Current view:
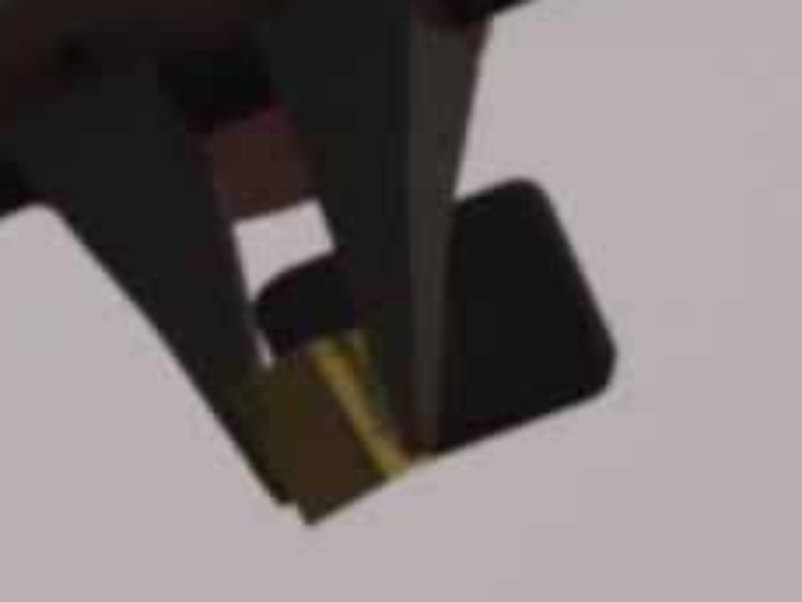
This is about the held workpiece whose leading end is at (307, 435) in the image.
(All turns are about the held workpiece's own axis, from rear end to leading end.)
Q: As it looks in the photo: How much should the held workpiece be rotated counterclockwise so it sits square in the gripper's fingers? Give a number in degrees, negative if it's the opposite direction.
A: -8.3
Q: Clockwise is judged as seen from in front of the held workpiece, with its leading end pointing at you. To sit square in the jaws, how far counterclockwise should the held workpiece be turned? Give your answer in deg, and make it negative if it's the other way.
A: -8.3
